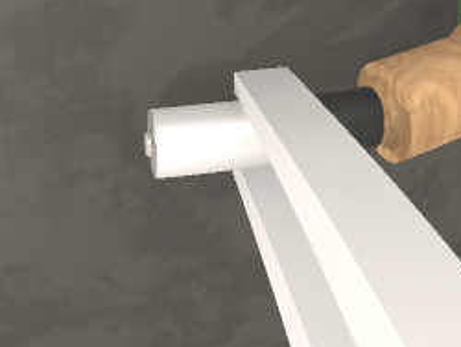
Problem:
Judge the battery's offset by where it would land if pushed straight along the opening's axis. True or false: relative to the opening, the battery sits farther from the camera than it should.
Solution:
True
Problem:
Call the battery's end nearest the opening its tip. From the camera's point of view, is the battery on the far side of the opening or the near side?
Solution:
The far side
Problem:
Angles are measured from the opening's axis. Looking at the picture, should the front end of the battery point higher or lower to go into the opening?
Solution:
higher
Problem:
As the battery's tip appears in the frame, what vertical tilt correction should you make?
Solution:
Tip tilted up
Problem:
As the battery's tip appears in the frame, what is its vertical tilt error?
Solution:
Tip tilted down
